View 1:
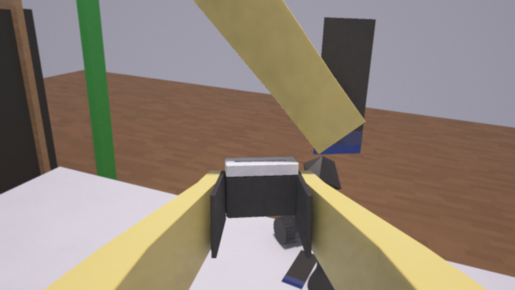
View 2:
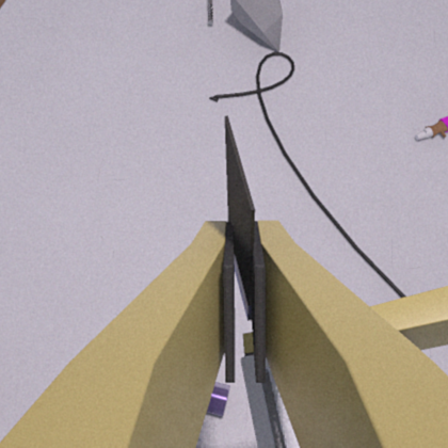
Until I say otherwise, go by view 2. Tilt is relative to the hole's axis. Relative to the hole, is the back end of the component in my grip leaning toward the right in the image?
Yes

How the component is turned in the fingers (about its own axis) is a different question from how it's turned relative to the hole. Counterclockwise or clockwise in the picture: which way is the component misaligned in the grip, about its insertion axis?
counterclockwise

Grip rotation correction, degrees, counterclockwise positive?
-13°

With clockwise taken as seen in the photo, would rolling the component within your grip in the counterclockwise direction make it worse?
Yes

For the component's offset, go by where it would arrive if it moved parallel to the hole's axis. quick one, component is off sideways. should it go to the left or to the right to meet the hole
to the right

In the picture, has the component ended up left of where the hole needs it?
Yes

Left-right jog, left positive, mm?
-4.4 mm

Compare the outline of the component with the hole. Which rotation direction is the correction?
Clockwise

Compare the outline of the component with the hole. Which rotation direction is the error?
Counterclockwise

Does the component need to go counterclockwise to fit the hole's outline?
No

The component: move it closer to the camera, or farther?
Closer

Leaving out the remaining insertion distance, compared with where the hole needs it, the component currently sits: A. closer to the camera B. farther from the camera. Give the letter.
B
